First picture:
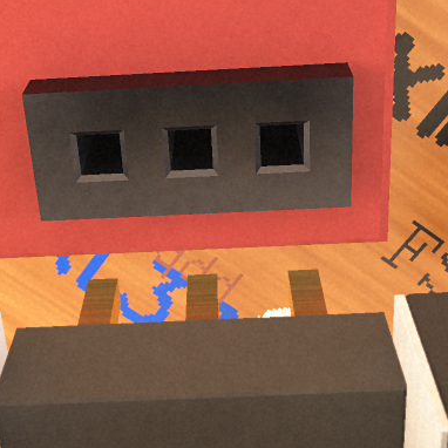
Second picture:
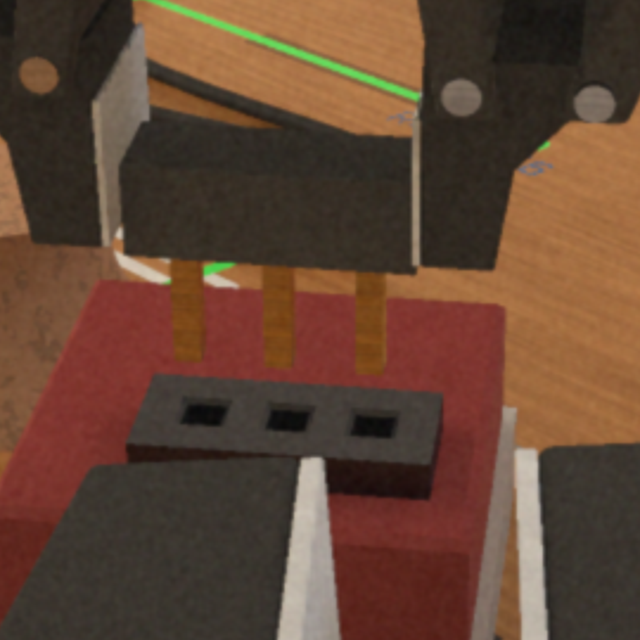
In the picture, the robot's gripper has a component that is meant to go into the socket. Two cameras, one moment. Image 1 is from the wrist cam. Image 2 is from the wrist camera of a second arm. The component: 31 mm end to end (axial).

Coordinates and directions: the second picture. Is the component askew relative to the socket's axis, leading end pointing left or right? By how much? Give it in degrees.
0°
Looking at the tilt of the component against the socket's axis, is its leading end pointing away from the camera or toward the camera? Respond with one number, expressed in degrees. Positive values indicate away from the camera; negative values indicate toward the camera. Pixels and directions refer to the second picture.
0
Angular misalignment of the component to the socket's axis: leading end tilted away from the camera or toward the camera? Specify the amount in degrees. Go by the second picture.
0°
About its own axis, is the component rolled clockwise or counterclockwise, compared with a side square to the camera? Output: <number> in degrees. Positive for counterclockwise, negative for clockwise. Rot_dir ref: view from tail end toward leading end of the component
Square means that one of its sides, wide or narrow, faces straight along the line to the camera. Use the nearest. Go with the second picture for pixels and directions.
-10
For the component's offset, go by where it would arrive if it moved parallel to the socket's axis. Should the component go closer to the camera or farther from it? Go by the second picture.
Farther
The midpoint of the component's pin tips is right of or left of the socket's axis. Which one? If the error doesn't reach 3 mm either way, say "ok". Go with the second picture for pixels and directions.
ok
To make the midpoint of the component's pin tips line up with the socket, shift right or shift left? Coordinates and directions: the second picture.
right
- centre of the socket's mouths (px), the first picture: [190, 152]
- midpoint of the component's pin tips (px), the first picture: [203, 287]
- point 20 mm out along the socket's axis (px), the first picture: [186, 219]
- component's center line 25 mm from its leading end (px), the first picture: [201, 415]
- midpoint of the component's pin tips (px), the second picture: [280, 361]
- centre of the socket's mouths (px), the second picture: [287, 417]
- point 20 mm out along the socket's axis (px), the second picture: [283, 293]
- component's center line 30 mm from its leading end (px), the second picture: [275, 155]
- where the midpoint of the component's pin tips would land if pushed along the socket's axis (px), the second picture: [283, 463]
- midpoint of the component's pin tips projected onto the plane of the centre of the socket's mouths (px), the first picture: [204, 227]
